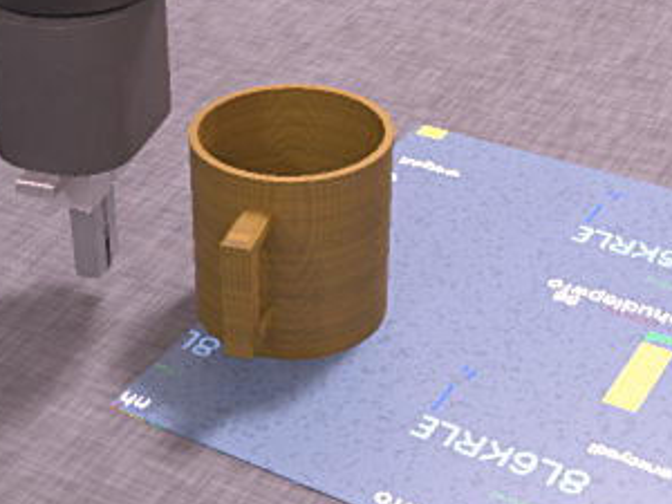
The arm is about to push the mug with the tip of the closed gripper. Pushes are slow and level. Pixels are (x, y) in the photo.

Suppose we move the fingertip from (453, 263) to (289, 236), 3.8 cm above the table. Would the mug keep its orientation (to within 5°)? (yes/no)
yes

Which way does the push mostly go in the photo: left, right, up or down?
left
